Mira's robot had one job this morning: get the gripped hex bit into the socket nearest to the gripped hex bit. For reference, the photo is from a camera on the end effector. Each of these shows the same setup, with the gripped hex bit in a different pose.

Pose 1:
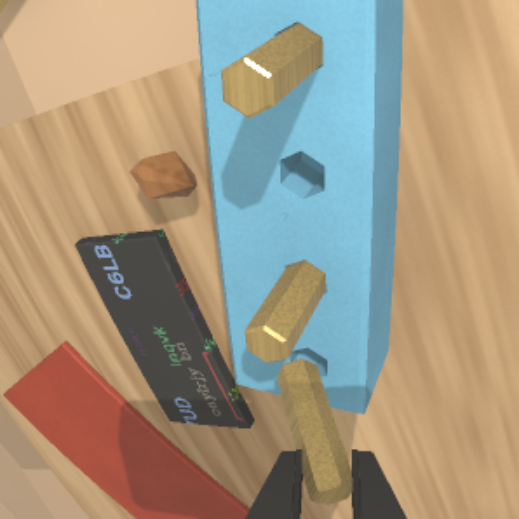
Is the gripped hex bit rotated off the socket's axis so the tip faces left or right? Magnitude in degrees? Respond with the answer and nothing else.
Left, 33.3°
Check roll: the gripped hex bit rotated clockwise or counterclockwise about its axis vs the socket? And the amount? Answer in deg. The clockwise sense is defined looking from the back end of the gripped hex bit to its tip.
Clockwise, 18.9°
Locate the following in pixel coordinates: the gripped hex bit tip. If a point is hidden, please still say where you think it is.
[296, 369]
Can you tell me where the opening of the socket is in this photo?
[308, 363]
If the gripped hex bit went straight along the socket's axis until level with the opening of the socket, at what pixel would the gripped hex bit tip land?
[301, 360]

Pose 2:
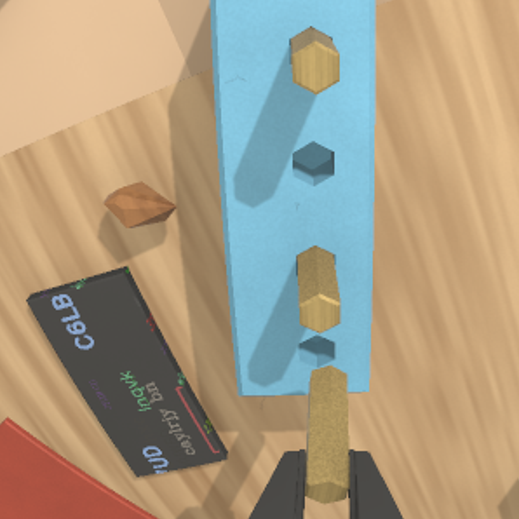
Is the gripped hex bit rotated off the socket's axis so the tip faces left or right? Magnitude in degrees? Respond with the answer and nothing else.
Right, 4.2°
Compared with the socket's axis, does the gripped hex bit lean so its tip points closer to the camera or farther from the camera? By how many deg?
Closer, 6.4°
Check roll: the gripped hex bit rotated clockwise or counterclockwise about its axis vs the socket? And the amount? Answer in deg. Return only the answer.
Clockwise, 7.9°
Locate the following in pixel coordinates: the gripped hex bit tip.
[328, 377]
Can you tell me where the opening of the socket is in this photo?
[317, 351]
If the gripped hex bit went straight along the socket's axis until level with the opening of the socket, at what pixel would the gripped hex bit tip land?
[325, 351]

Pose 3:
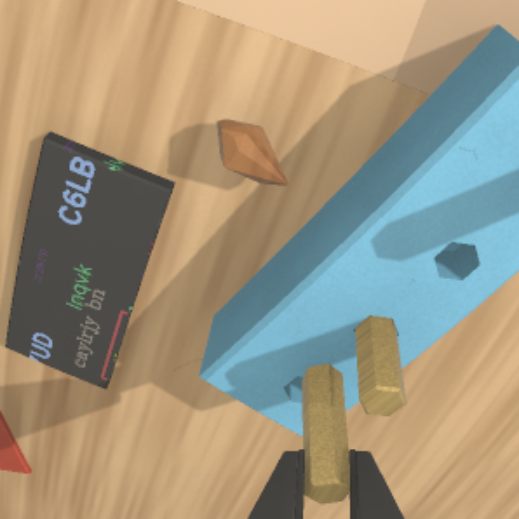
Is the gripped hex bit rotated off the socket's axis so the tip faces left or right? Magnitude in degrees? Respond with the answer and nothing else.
Left, 2.7°
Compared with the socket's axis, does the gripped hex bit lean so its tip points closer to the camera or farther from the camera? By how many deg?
Closer, 2.2°
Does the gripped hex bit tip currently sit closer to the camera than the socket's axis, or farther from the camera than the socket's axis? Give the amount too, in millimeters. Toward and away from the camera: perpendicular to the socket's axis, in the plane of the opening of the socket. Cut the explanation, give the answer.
Closer, 5.6 mm
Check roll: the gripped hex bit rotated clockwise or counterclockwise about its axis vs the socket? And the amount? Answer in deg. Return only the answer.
Counterclockwise, 22.7°
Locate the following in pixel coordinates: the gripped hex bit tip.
[322, 375]
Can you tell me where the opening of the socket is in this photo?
[304, 390]
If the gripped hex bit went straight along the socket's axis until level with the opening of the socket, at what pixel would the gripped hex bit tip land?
[322, 374]

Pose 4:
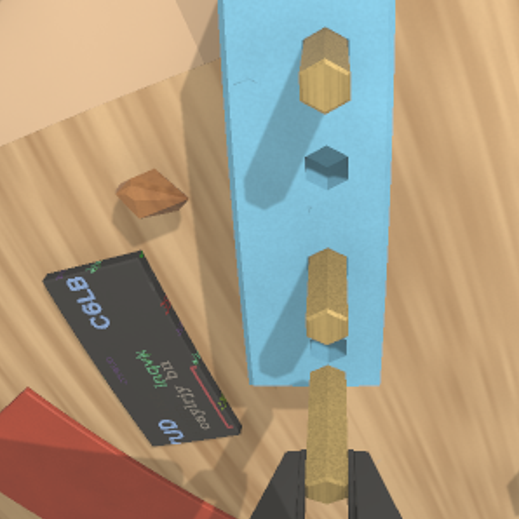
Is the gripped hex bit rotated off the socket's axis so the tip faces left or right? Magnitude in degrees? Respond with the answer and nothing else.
0.0°
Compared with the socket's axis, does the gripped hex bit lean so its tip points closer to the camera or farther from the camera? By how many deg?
0.0°
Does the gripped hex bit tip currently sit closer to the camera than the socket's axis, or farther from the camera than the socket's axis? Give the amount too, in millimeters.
0.0 mm
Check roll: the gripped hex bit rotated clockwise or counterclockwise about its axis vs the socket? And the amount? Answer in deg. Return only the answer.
0.0°
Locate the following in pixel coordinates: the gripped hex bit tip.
[327, 377]
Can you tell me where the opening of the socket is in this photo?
[328, 348]
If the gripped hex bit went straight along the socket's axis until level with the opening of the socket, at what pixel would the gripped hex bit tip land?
[328, 348]

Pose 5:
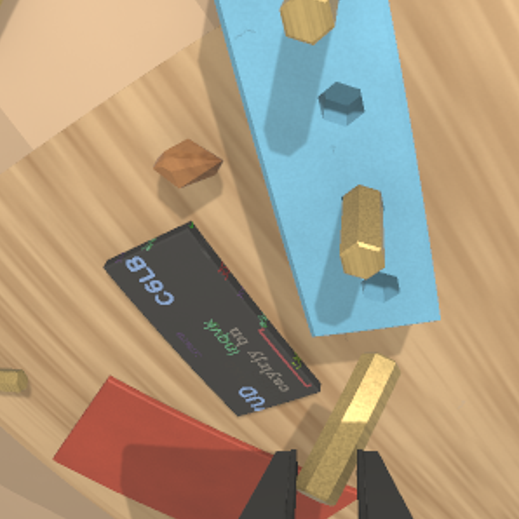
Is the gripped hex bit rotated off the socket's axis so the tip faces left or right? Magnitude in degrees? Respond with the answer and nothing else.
Right, 25.0°
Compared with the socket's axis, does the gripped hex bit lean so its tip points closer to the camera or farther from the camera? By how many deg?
Closer, 23.3°
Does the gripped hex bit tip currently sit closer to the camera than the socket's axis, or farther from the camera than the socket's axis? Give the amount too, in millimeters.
Farther, 1.4 mm
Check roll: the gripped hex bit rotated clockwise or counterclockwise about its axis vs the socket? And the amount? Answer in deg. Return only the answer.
Counterclockwise, 3.2°
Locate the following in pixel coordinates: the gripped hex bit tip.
[382, 360]
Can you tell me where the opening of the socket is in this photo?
[380, 287]
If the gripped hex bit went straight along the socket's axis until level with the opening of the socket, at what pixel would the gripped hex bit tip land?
[381, 291]

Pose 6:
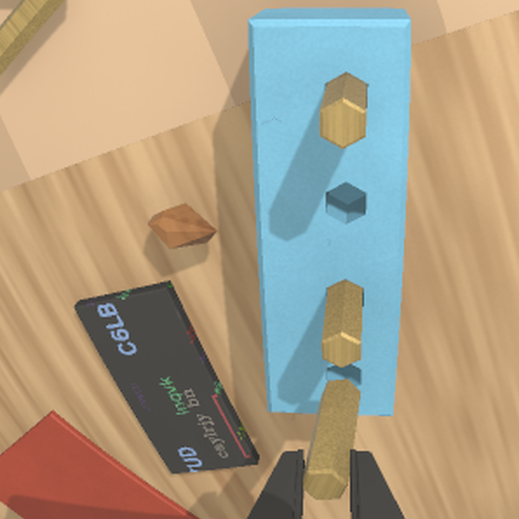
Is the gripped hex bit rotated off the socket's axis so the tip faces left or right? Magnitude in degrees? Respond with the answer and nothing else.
Right, 3.5°
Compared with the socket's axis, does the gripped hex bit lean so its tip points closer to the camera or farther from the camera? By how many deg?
Farther, 5.5°
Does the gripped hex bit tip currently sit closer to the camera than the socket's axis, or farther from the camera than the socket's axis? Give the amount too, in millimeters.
Closer, 5.2 mm
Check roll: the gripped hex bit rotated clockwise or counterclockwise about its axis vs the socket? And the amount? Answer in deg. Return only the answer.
Clockwise, 18.7°
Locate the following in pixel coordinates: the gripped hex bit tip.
[341, 392]
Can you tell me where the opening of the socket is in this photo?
[344, 376]
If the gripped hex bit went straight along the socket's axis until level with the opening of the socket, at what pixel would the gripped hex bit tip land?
[343, 360]

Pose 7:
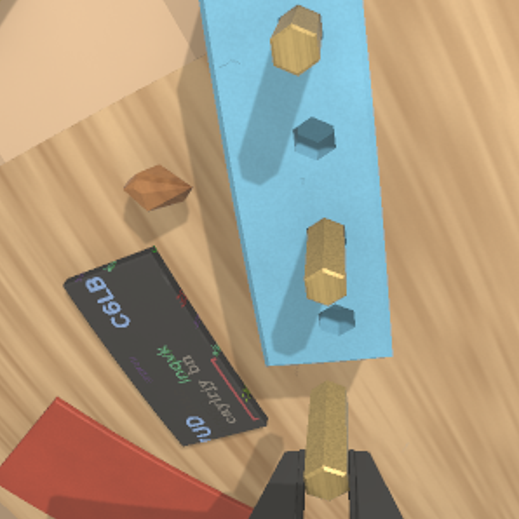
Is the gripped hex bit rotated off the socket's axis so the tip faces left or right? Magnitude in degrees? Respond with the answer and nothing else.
Right, 0.6°
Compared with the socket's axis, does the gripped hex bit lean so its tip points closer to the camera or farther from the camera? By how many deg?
Farther, 10.7°
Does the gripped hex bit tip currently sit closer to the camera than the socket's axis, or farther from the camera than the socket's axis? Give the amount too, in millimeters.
Farther, 9.0 mm
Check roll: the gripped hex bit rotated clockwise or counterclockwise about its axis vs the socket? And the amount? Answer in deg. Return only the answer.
Counterclockwise, 1.3°
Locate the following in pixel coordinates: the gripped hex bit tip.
[329, 395]
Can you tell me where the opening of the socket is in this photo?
[337, 320]
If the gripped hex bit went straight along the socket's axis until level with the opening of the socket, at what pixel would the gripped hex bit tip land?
[329, 348]
